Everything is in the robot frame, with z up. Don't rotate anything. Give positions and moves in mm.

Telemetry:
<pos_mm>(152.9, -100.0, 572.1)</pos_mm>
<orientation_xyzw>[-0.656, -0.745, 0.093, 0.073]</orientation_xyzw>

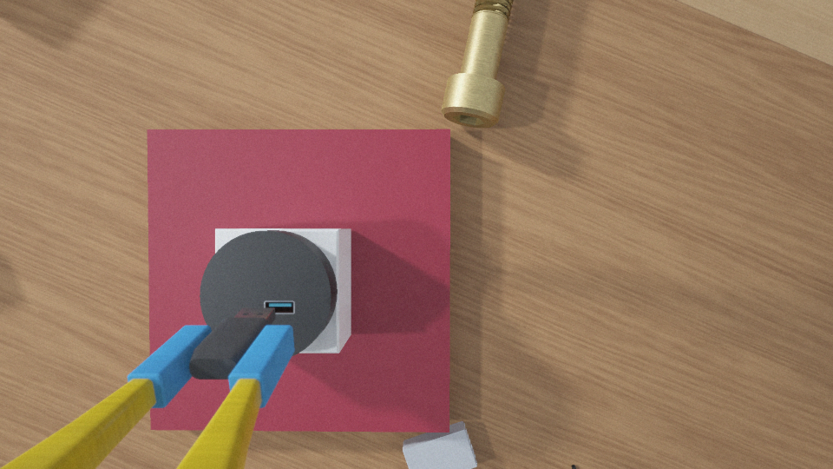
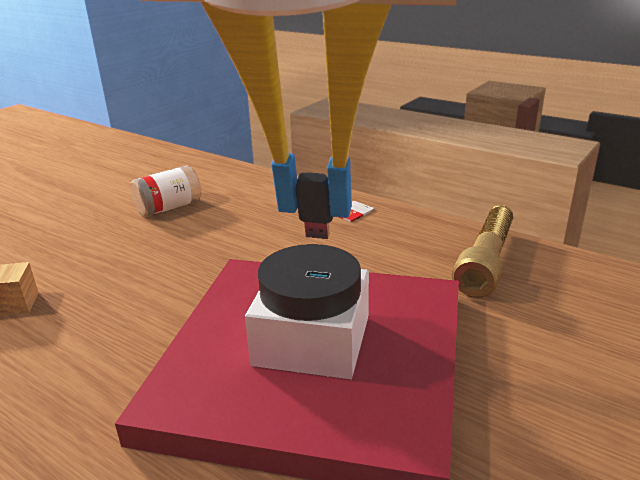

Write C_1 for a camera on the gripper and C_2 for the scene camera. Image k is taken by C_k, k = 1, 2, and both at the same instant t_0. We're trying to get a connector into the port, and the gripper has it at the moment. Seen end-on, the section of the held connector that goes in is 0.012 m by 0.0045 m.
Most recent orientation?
[-0.656, -0.745, 0.093, 0.073]
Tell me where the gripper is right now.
(152.9, -100.0, 572.1)
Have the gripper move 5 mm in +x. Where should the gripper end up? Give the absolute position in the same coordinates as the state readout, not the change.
(157.9, -100.0, 572.1)
